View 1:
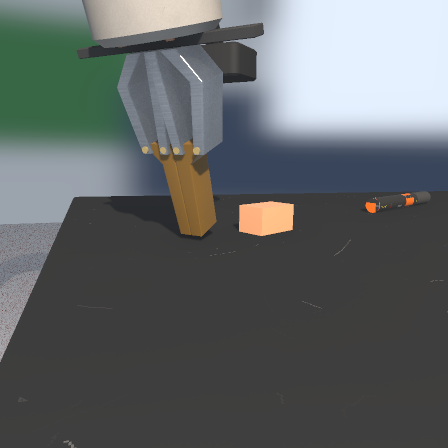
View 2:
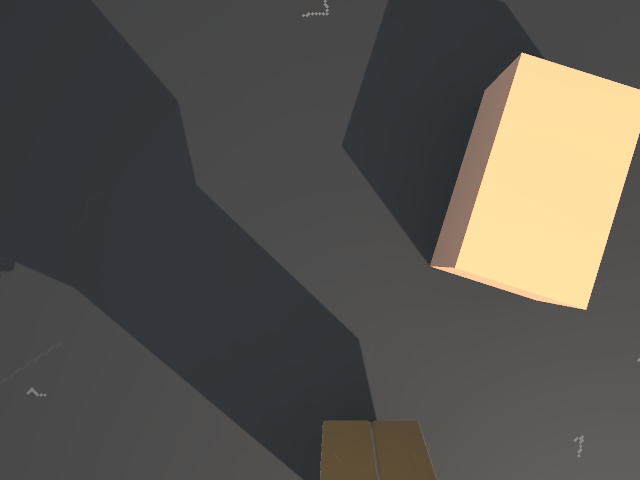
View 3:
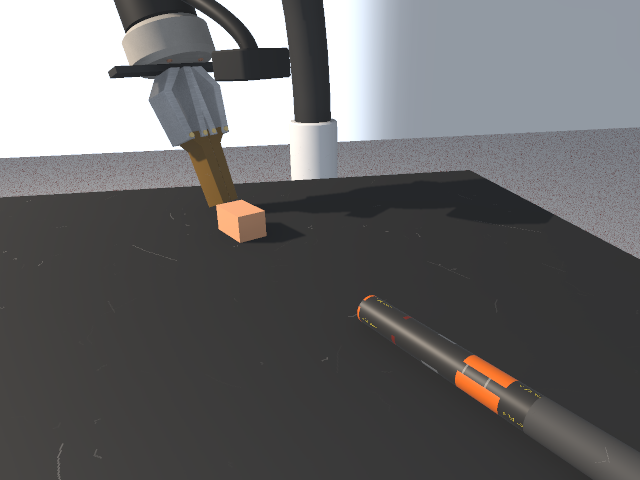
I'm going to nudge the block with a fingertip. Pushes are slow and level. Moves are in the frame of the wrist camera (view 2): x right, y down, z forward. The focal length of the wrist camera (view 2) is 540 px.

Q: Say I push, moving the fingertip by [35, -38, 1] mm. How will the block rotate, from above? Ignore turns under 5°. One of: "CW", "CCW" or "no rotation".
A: CCW
